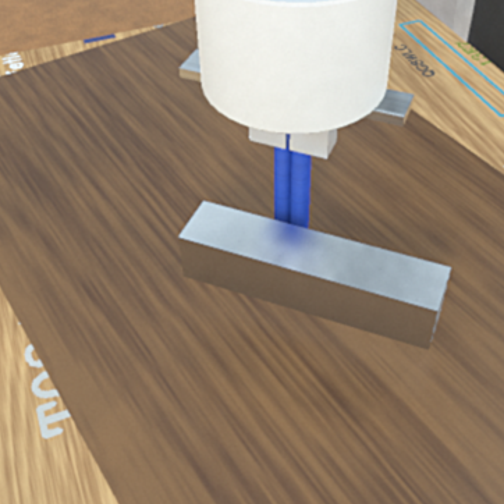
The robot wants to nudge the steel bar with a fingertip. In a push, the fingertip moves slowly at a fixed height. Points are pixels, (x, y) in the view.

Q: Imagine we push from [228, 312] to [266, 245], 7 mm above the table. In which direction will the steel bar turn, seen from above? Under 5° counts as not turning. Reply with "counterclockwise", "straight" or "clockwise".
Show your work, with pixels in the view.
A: In the view, it goes mostly up.
The center of mass is at [311, 272]. Projected to the push's height, it's at [310, 282].
The push's line passes left of the center of mass.
Pushing up, left of the center of mass, turns it clockwise.
Answer: clockwise
